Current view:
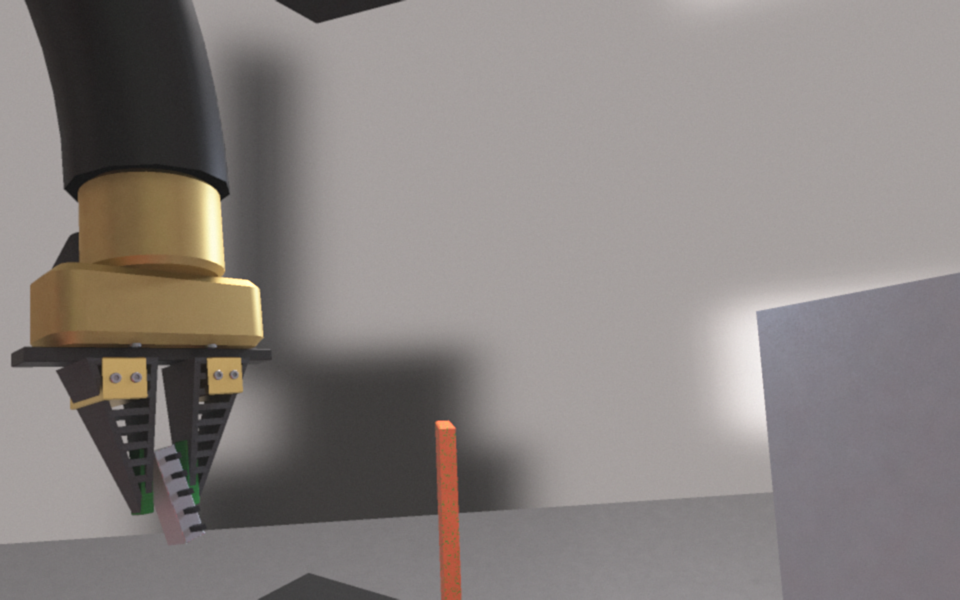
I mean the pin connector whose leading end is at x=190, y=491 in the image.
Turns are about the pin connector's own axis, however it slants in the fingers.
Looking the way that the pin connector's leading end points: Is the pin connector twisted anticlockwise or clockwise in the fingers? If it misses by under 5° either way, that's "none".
Clockwise

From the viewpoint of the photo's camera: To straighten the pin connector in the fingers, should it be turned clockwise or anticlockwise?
Clockwise

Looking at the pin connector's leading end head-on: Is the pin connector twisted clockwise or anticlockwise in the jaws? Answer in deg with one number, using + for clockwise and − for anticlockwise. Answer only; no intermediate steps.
-15.3

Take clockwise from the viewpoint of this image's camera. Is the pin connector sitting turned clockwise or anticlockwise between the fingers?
Anticlockwise
